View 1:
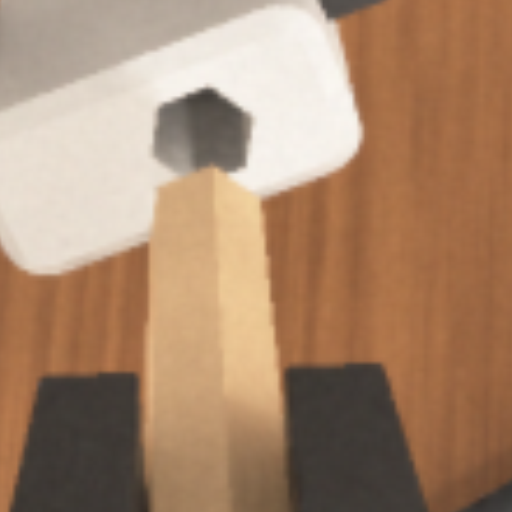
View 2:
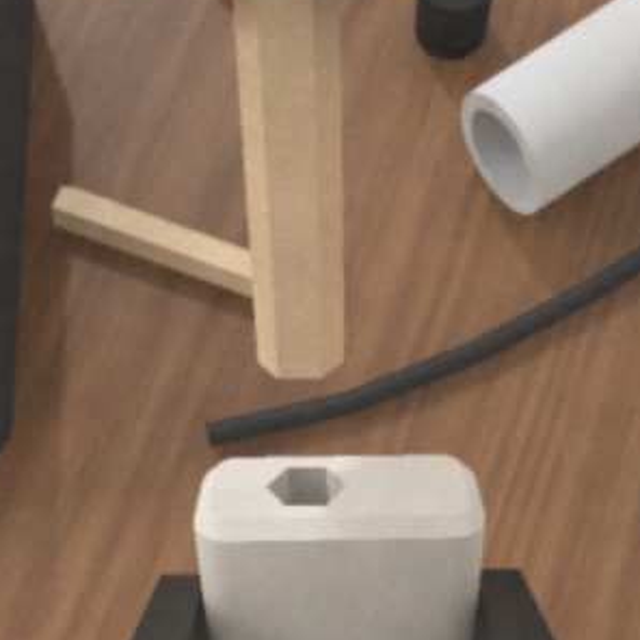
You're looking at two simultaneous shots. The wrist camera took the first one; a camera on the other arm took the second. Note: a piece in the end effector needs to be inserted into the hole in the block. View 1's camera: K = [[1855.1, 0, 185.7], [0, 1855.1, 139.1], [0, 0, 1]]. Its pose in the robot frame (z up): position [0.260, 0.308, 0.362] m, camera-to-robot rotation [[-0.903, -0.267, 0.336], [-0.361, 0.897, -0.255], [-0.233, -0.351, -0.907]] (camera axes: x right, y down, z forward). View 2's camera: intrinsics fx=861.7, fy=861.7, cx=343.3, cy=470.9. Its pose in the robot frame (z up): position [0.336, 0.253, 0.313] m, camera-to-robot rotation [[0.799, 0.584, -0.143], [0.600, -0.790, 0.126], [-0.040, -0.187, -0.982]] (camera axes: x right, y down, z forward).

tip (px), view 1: (204, 219)
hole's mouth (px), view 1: (202, 136)
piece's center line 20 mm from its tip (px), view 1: (209, 336)
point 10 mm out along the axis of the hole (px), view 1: (203, 181)
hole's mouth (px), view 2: (306, 485)
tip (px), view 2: (301, 361)
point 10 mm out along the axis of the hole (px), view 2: (303, 418)
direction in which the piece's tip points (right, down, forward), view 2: [0.01, 0.84, 0.54]
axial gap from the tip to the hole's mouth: 17.7 mm
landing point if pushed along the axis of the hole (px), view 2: (306, 486)
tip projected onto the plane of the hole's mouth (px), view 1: (201, 135)

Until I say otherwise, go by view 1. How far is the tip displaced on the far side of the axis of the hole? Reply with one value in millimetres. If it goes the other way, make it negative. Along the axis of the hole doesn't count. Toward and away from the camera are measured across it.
-0.1

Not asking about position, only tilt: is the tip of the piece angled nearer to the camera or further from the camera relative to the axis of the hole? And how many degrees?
0°

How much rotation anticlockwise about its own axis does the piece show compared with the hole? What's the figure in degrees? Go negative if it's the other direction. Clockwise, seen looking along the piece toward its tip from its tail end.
0
